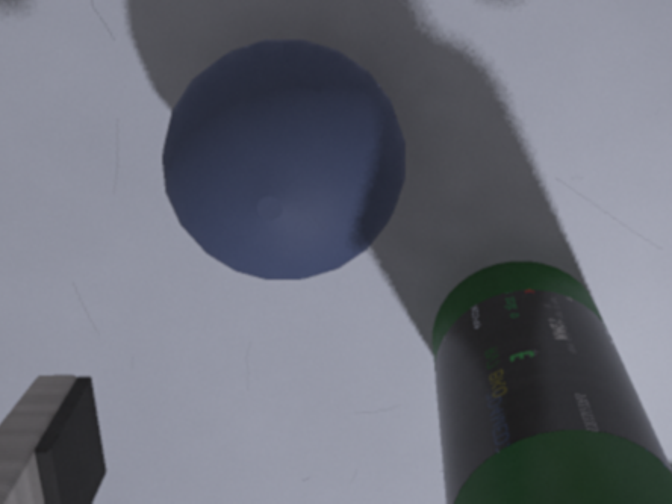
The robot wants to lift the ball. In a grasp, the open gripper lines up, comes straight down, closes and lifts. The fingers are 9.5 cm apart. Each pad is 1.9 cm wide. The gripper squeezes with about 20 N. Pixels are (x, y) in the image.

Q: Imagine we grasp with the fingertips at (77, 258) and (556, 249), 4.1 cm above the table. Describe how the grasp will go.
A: It slips out of the fingers as they lift.
